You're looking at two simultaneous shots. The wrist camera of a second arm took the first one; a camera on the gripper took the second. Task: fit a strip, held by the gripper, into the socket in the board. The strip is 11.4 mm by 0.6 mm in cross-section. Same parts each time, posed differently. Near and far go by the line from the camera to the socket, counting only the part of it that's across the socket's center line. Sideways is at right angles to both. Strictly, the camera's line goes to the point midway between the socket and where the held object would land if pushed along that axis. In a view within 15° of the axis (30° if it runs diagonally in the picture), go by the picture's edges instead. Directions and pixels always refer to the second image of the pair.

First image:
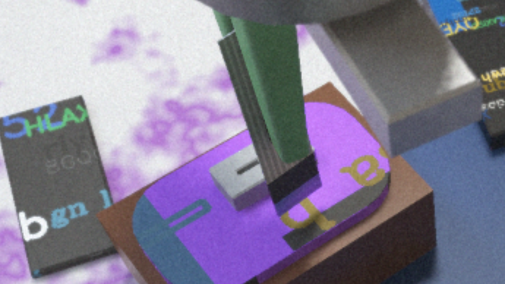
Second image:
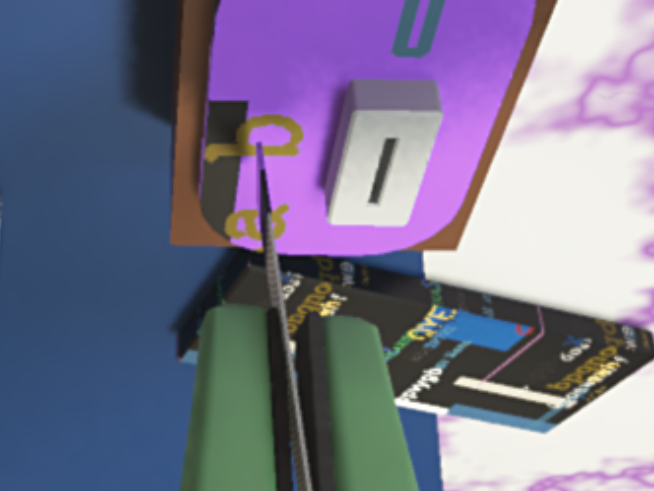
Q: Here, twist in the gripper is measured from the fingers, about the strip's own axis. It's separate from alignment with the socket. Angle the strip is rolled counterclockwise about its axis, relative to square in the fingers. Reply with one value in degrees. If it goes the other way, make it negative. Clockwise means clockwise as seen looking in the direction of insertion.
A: 15
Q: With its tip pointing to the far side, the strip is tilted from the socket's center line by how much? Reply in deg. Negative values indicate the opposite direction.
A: -1
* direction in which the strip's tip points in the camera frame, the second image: [-0.02, -0.82, 0.58]

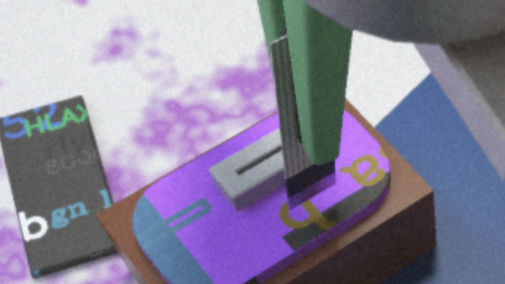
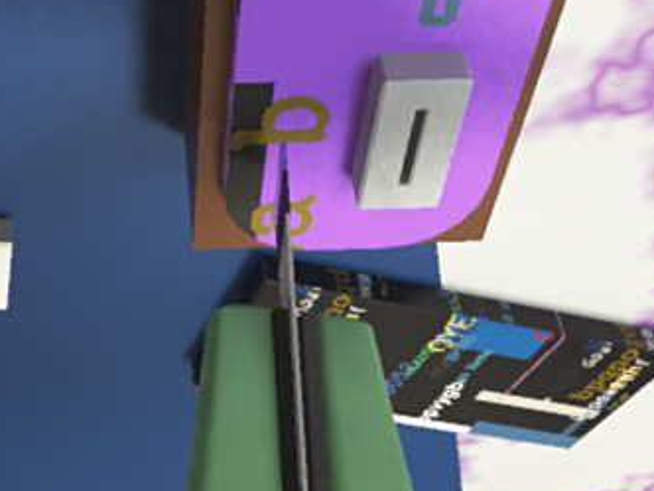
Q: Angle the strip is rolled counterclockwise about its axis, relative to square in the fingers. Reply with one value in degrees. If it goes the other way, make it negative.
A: 11
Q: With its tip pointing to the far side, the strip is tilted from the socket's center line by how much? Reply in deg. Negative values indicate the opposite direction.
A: -4
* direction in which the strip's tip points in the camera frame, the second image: [0.05, -0.82, 0.57]

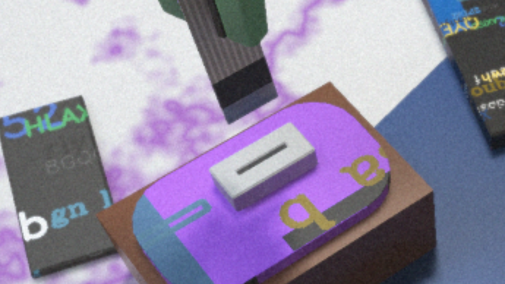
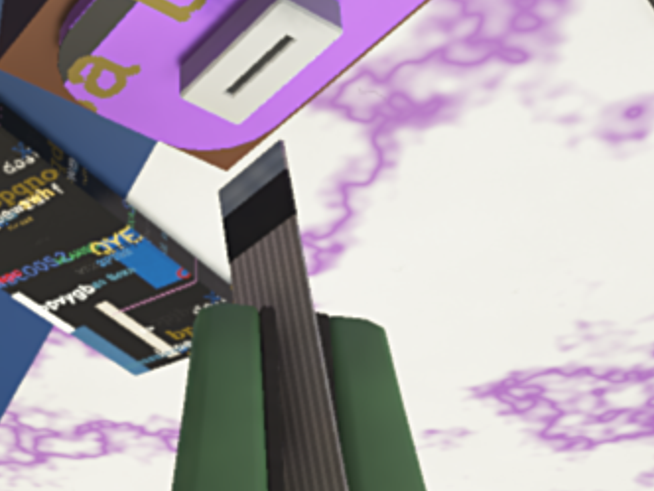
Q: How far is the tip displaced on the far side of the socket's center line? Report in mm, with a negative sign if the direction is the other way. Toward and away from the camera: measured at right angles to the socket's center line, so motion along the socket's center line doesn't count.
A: -0.6
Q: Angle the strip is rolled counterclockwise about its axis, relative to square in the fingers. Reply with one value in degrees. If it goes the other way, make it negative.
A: -24
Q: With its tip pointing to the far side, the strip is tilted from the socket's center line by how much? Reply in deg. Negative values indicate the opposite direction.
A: -4
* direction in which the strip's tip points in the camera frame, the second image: [-0.06, -0.85, 0.52]

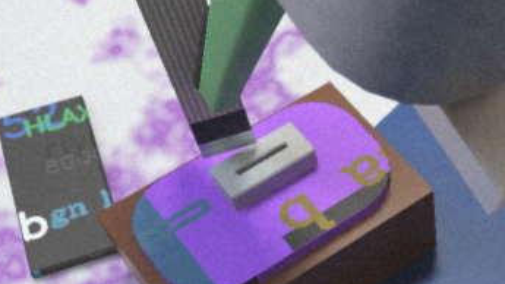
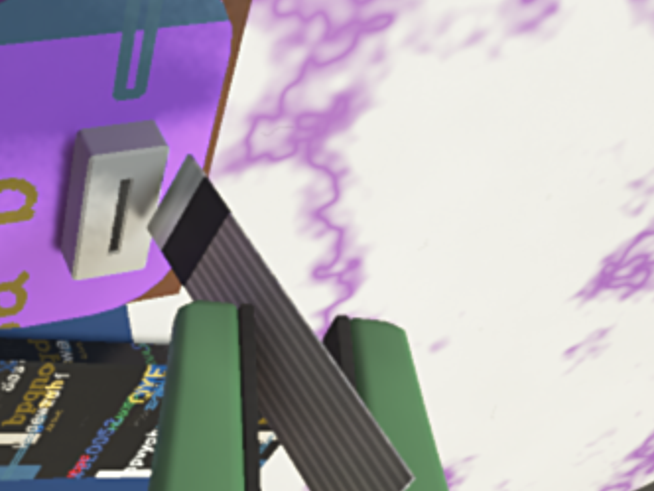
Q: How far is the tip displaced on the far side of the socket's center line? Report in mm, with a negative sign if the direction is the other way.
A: -1.6
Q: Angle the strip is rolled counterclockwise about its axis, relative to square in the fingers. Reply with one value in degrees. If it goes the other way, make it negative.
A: -16
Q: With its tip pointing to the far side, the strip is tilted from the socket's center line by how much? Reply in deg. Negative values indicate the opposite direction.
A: -2
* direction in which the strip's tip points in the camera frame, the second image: [-0.39, -0.69, 0.61]

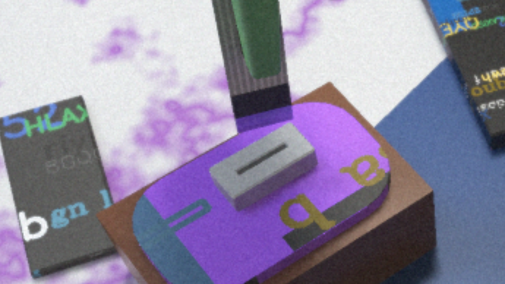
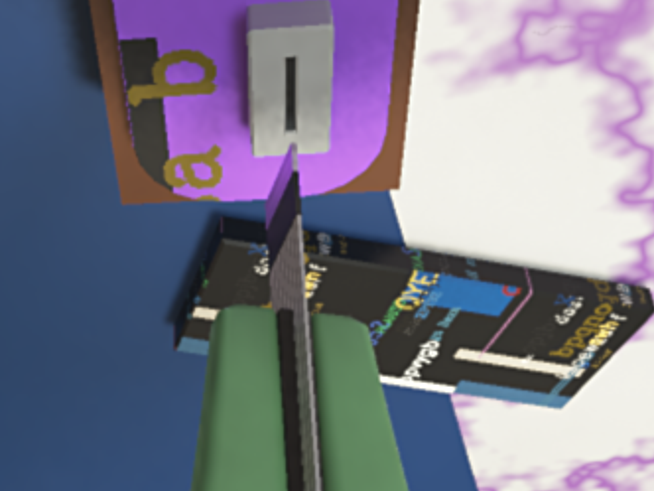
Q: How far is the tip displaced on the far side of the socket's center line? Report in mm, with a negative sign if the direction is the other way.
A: 1.9
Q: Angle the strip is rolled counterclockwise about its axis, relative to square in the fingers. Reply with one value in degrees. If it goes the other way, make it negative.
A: 0
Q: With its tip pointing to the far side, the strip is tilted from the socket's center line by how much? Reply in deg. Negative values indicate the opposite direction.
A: -5
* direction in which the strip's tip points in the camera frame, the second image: [0.05, -0.82, 0.57]

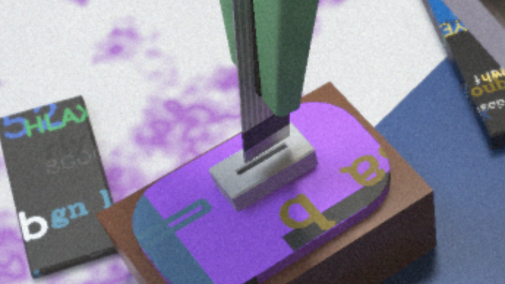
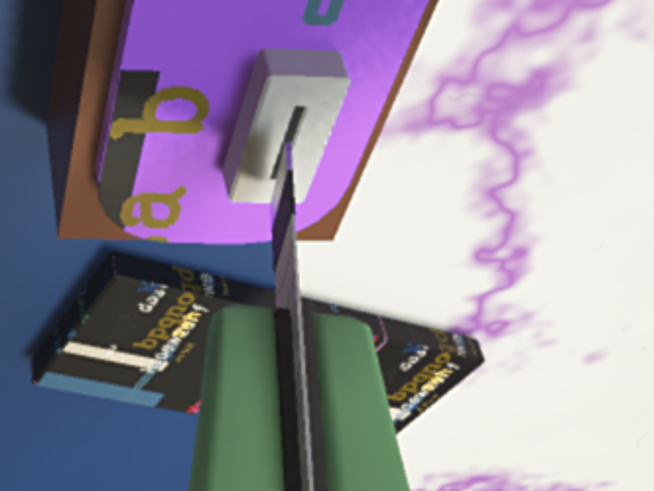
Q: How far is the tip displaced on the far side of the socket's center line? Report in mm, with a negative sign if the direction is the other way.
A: 0.5
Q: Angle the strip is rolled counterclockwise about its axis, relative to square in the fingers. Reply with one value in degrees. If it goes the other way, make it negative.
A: 6
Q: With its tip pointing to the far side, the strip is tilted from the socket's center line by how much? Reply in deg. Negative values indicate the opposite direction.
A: -2
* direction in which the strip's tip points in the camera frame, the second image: [0.05, -0.82, 0.57]
